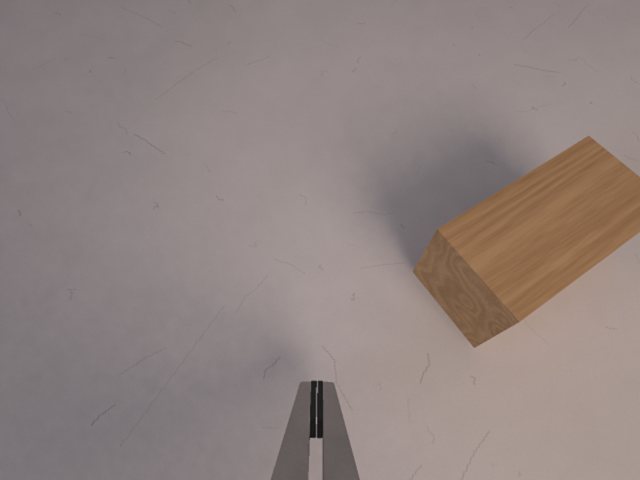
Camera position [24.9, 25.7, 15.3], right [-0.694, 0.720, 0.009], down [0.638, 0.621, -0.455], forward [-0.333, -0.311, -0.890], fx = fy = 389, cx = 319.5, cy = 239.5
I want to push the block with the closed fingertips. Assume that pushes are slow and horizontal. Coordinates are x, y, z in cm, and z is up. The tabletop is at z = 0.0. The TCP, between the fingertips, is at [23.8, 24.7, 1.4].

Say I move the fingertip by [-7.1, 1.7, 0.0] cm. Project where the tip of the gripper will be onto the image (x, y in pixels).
[477, 281]

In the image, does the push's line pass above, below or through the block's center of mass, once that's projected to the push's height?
Through it

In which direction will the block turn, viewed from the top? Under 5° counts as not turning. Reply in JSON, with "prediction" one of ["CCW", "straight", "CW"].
{"prediction": "straight"}
